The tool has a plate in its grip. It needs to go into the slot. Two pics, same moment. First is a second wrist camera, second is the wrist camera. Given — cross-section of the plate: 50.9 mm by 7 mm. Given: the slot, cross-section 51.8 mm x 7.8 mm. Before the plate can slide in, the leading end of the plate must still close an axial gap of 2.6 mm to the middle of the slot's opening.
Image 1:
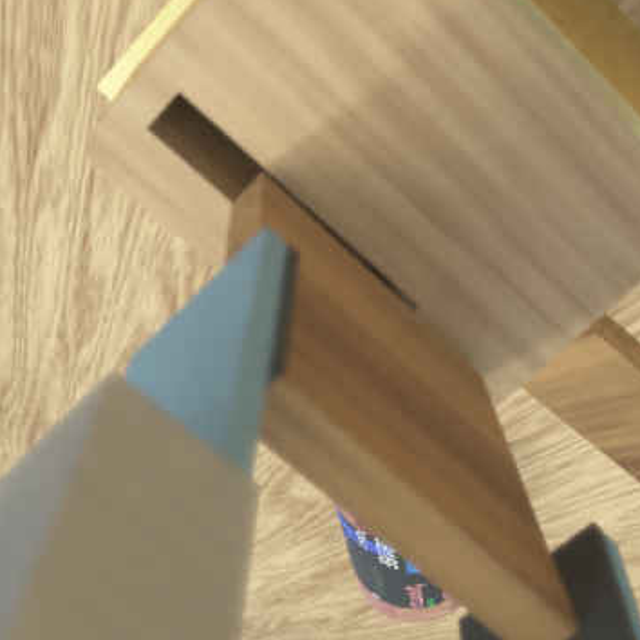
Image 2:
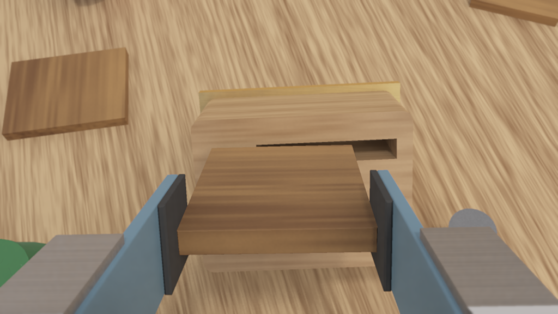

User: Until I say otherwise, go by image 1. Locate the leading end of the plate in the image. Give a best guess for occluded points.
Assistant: [362, 293]
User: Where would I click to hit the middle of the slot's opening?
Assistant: [288, 220]
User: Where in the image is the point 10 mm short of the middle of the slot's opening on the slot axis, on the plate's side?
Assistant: [286, 243]
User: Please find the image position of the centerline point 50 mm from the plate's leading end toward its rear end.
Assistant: [391, 443]
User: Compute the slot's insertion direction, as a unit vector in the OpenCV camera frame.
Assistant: [-0.03, -0.45, 0.89]
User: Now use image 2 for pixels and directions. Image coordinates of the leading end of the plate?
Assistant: [281, 155]
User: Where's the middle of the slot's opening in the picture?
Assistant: [326, 151]
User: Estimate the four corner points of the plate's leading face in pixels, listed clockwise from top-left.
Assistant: [211, 147], [351, 144], [351, 162], [213, 165]
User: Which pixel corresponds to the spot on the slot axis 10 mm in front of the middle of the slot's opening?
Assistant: [328, 159]
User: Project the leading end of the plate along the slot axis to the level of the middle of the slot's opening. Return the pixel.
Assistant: [281, 153]
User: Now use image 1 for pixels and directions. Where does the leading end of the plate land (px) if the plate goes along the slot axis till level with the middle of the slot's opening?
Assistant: [361, 287]
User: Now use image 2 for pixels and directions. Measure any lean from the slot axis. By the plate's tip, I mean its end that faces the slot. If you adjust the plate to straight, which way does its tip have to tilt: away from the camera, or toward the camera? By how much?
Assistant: Away from the camera, 3 degrees
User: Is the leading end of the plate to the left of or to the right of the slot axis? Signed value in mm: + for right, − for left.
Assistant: -16.5
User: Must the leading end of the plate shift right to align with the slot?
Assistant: Yes
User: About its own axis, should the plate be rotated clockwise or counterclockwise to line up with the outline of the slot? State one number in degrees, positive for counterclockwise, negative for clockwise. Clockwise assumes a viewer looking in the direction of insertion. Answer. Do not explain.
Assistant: 1
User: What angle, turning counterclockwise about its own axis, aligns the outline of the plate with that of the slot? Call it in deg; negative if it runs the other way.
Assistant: 1
